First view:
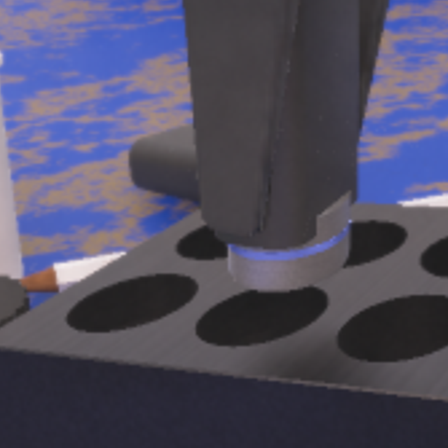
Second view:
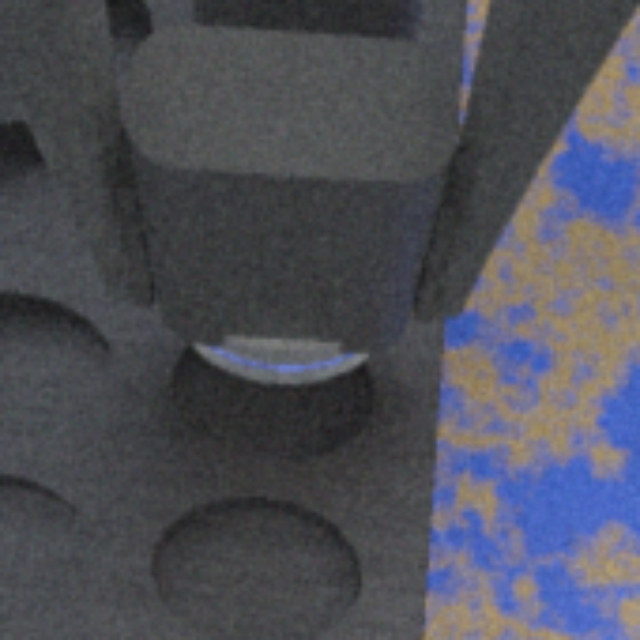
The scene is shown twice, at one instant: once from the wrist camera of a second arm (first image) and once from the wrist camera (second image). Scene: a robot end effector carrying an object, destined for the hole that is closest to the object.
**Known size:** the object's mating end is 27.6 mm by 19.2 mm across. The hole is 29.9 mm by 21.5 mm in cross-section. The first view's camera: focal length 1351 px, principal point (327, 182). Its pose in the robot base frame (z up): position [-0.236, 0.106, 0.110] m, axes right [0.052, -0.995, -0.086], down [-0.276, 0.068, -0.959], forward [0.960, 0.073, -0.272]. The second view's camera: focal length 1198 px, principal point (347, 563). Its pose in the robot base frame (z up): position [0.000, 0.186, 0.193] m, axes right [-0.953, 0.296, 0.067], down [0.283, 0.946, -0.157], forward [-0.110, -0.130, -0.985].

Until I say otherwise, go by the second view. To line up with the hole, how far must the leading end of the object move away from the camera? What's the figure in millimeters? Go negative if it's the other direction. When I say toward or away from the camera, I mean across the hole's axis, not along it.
-7
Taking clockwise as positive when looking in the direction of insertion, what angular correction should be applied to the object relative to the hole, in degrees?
3°
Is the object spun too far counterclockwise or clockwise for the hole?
Counterclockwise
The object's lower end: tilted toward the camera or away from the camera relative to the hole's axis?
Toward
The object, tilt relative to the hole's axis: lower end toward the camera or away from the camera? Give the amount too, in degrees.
5° toward
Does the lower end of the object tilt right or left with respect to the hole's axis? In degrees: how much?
0°
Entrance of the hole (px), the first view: (263, 313)
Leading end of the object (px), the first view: (289, 263)
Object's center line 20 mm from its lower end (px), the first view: (288, 150)
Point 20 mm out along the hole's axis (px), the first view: (251, 204)
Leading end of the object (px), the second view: (283, 321)
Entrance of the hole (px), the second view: (273, 389)
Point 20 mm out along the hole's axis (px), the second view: (274, 342)
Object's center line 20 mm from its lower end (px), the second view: (286, 249)
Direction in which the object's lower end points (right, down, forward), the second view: [-0.07, 0.25, 0.97]
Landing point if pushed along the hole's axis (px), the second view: (282, 346)
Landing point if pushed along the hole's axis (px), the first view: (295, 317)
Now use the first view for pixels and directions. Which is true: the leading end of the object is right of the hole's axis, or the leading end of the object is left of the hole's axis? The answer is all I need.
Right
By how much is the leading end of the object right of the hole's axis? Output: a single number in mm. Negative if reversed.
5
